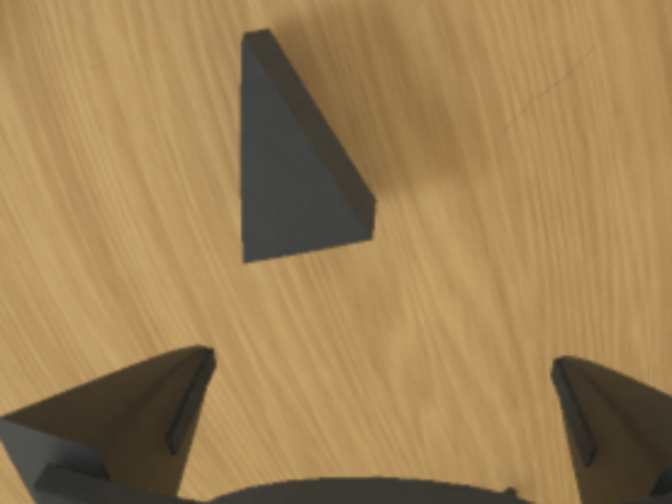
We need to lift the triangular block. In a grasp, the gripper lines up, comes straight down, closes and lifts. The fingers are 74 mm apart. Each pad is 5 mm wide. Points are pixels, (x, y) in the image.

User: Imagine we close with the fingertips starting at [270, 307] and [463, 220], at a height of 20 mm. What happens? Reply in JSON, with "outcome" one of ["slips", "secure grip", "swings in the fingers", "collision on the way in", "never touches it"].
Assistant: {"outcome": "never touches it"}
